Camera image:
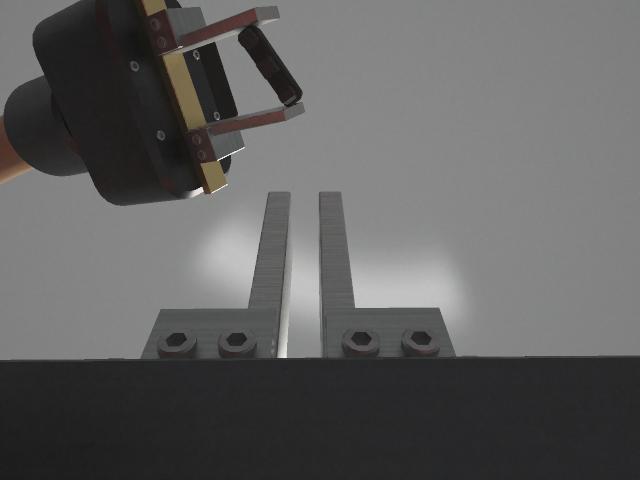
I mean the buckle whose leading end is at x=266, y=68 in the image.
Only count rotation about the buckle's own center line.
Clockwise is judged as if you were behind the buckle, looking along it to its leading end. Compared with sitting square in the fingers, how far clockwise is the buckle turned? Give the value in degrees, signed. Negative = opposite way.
20
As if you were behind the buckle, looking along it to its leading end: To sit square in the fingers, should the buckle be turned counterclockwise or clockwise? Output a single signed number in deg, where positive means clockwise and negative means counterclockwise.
-20
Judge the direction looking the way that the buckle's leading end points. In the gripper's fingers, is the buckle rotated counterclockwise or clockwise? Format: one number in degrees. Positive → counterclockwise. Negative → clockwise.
-20
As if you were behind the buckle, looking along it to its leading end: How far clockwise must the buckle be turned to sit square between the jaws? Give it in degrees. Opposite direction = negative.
-20
